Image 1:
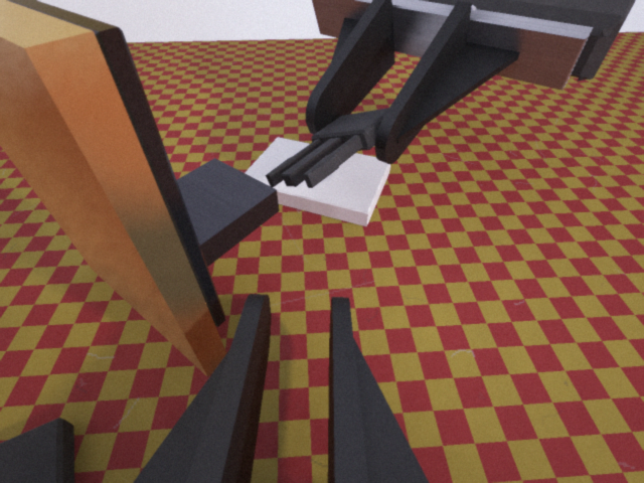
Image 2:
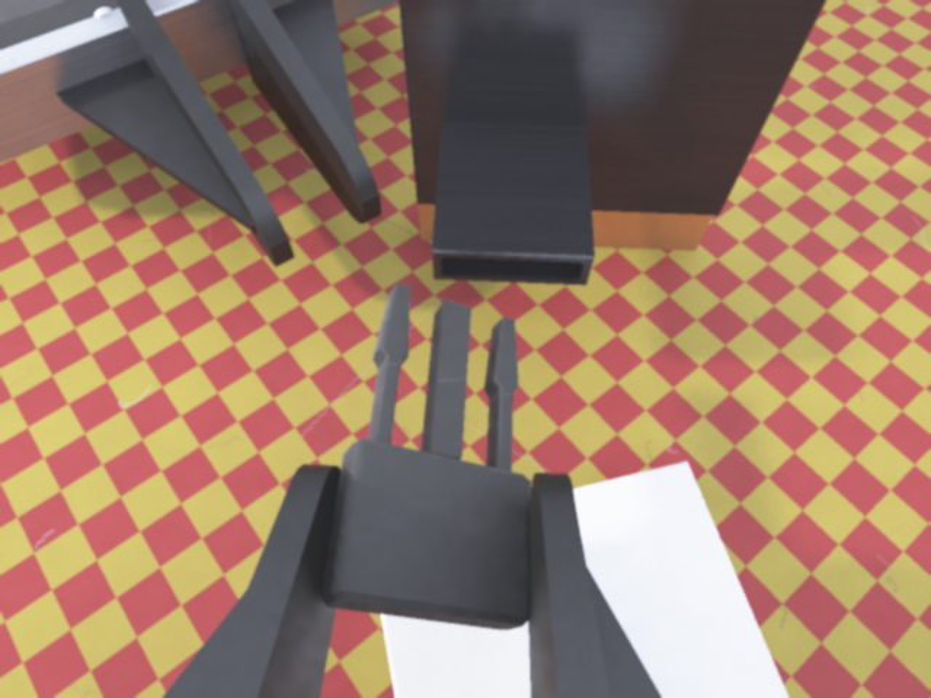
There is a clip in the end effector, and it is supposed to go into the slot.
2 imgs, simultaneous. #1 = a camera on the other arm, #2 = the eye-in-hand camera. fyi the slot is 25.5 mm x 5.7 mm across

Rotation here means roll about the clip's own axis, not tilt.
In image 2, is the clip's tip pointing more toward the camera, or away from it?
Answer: Away
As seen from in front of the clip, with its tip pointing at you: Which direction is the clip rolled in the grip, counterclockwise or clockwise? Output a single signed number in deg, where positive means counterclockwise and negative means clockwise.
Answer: 25
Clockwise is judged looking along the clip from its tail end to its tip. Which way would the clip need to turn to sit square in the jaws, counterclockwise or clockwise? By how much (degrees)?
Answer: Counterclockwise, 25°
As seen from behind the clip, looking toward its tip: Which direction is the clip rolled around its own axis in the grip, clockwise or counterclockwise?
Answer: Clockwise
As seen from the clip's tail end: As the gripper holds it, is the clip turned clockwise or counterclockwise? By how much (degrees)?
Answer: Clockwise, 25°
